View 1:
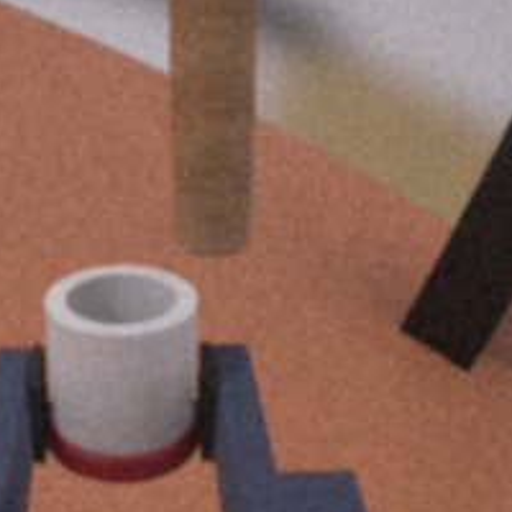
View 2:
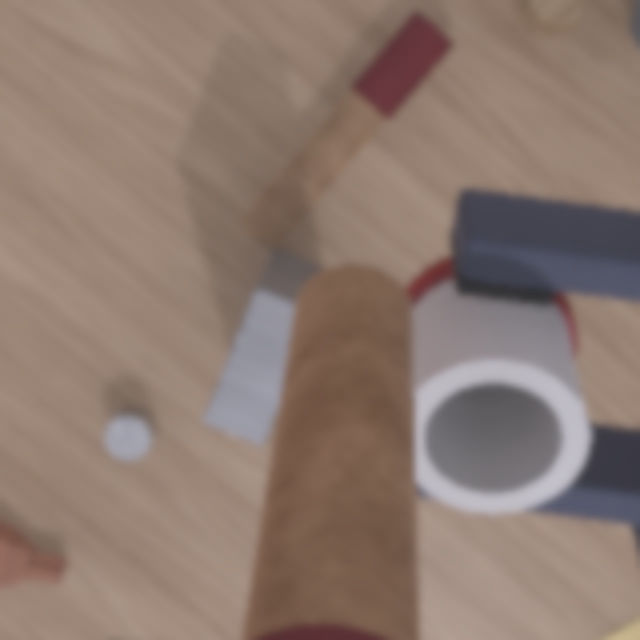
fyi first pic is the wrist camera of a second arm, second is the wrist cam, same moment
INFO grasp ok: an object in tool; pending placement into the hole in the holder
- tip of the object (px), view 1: (211, 243)
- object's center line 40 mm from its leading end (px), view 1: (212, 47)
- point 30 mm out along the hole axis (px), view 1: (118, 133)
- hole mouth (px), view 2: (492, 439)

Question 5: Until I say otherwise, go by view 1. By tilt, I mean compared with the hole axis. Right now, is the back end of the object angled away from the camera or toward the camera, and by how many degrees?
Toward the camera, 2 degrees

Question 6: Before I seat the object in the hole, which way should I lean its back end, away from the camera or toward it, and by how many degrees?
Away from the camera, by 2 degrees.
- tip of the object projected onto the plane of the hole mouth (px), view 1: (211, 245)
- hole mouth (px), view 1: (121, 297)
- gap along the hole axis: 0.4 mm
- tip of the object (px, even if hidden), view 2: (353, 308)
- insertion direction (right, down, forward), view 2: [0.09, -0.45, 0.89]
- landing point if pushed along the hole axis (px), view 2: (353, 307)
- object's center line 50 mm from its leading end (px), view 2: (334, 593)

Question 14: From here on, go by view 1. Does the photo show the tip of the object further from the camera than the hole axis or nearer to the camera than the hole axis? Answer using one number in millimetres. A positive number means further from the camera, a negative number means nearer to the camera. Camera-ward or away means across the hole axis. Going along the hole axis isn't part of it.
23.6

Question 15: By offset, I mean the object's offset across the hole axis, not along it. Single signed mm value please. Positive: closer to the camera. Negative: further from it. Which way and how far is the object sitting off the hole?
-23.6

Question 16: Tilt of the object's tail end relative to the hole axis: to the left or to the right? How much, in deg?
left, 1°

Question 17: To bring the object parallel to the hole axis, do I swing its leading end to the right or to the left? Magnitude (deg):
left, 1°
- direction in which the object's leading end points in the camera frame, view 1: [0.04, 0.80, 0.59]
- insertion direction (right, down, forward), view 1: [0.02, 0.82, 0.57]

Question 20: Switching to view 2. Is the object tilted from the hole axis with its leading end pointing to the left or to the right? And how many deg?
left, 1°

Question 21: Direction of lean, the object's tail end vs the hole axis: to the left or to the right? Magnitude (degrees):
right, 1°

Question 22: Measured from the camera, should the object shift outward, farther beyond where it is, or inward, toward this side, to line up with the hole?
Outward
